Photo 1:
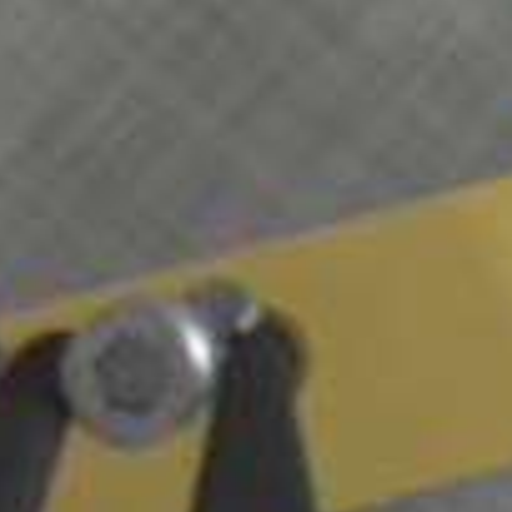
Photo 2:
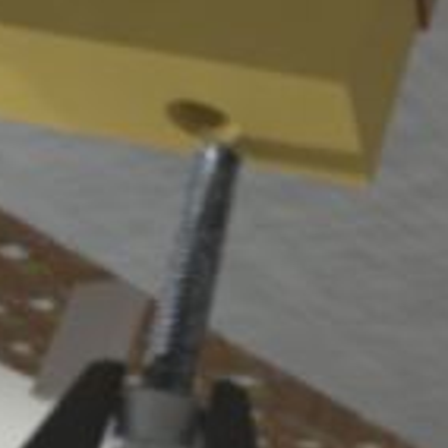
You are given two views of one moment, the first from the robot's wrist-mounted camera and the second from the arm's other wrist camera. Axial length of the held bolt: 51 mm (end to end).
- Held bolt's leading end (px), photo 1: [221, 312]
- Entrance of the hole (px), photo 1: [255, 360]
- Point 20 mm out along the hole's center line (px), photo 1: [257, 356]
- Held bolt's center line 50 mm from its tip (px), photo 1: [134, 373]
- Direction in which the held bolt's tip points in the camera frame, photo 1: [0.00, 0.08, 1.00]
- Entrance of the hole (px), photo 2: [201, 121]
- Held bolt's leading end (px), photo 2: [219, 154]
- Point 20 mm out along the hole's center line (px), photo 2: [157, 233]
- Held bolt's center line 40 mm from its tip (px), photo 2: [167, 385]
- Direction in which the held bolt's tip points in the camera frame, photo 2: [0.11, -0.81, 0.57]
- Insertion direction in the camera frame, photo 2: [0.26, -0.85, 0.45]
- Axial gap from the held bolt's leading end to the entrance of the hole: 2 mm
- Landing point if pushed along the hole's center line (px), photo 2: [224, 143]
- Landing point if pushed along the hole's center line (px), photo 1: [221, 313]

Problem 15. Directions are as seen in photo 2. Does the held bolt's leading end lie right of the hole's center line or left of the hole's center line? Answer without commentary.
Right

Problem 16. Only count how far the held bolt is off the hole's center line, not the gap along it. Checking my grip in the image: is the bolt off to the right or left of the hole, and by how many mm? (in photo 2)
Right, 5 mm

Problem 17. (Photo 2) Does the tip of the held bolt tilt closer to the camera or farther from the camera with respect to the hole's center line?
Farther

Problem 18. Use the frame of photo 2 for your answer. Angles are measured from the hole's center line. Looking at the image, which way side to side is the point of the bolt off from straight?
Left

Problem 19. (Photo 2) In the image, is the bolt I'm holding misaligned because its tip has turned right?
No

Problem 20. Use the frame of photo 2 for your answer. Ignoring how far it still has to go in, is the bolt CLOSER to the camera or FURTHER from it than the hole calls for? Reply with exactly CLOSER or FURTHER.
FURTHER

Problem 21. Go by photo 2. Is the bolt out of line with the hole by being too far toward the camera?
No
